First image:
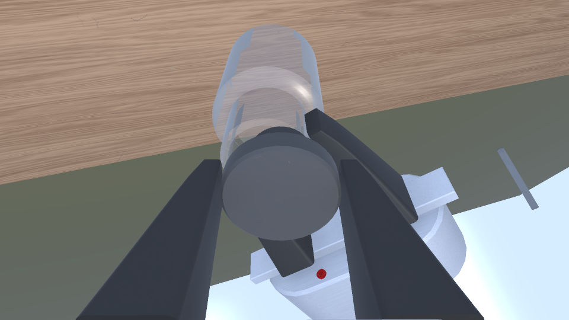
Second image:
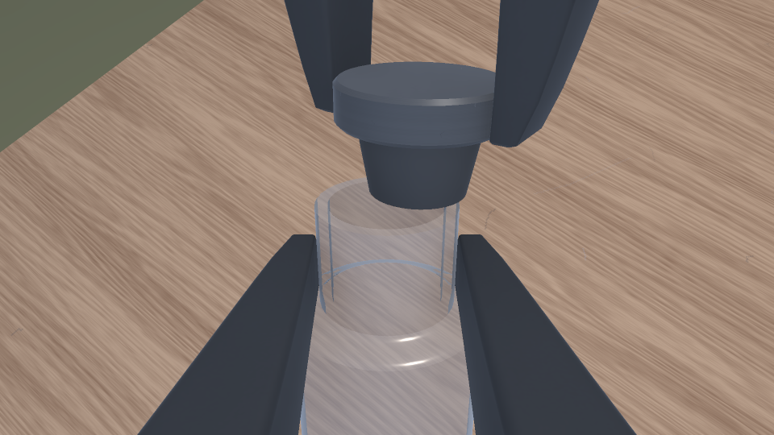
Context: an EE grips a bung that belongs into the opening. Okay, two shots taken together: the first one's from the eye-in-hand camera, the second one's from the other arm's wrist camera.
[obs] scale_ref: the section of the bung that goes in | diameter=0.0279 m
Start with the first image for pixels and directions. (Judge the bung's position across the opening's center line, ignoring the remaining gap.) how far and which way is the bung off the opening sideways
5.7 mm right
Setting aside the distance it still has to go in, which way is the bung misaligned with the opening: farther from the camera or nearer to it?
Nearer
